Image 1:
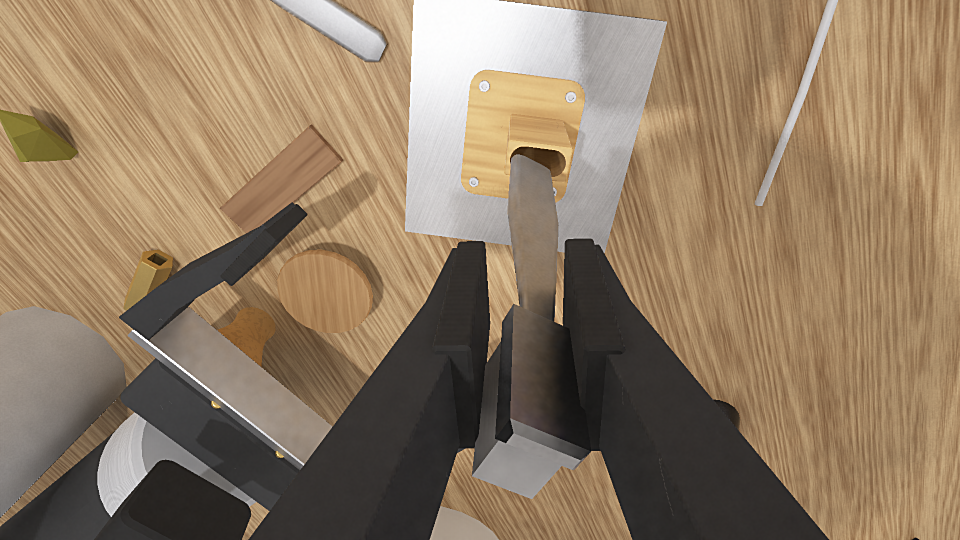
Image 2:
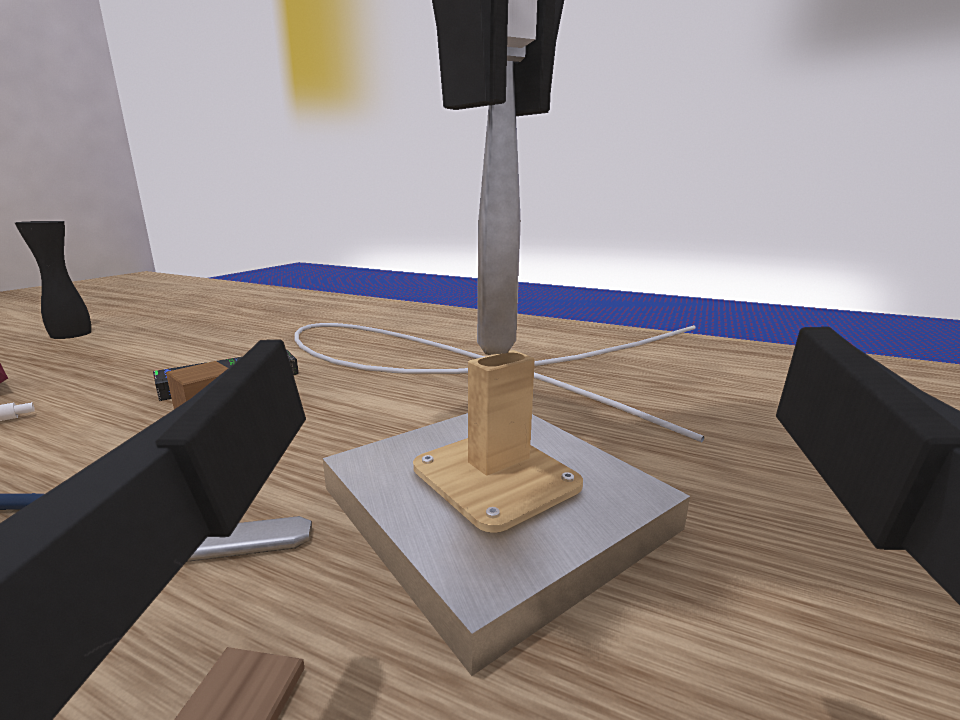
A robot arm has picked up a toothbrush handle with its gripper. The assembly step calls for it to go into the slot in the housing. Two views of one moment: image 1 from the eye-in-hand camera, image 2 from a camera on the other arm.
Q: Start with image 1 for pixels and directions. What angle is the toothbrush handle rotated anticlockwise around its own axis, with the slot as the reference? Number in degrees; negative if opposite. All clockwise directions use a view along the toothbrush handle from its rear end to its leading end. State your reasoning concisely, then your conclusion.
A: Across its leading end, its midline runs from (519, 158) to (541, 169)
Matched to the slot, that would run from (518, 162) to (543, 165)
So it's rolled about 19° clockwise
=> -19
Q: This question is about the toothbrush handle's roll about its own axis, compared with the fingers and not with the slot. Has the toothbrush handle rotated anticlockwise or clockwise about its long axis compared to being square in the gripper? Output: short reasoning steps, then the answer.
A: Across its leading end, its midline runs from (519, 158) to (541, 169)
Square in the fingers, that would run from (518, 164) to (543, 163)
So it's rolled about 29° clockwise
=> Clockwise
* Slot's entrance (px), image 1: (537, 161)
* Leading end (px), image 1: (530, 163)
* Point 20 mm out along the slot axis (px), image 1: (540, 183)
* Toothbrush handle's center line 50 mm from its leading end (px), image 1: (533, 233)
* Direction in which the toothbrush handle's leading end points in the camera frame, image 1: [0.08, -0.49, 0.87]
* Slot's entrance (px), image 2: (501, 359)
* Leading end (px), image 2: (496, 352)
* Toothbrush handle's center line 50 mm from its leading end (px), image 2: (500, 191)
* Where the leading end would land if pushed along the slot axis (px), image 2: (496, 360)
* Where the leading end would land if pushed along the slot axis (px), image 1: (530, 161)
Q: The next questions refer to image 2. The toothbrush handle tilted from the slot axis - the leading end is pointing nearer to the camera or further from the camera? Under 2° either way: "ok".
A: ok
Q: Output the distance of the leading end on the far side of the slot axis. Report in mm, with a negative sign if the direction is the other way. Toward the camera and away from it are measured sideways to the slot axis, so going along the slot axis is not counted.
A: -1.5
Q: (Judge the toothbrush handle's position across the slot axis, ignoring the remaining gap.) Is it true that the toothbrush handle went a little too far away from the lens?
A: No
